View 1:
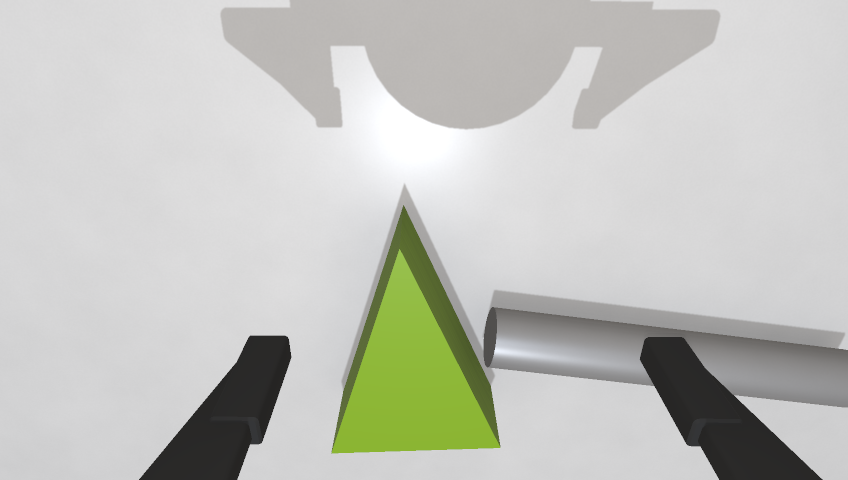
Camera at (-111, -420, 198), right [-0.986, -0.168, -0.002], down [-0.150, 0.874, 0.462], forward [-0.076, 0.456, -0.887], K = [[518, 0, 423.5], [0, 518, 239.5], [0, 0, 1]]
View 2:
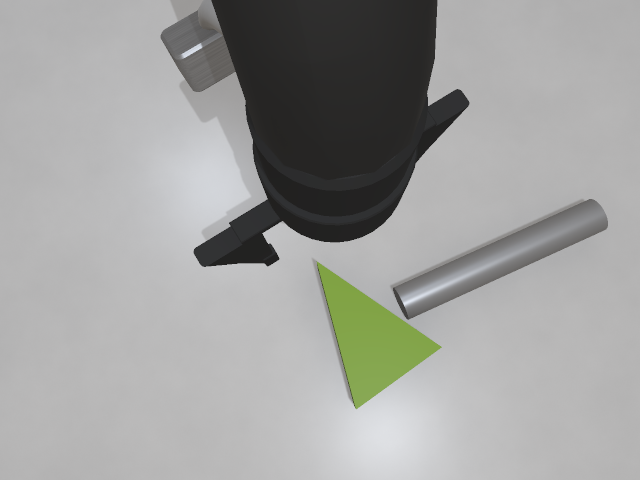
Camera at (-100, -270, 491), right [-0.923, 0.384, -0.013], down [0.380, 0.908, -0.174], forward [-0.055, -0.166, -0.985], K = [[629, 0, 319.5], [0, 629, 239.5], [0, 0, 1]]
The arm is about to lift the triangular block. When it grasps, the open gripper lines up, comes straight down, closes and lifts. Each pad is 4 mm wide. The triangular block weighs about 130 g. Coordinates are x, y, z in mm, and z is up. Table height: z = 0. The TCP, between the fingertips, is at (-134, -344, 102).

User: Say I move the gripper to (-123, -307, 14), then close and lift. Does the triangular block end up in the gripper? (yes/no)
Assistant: yes
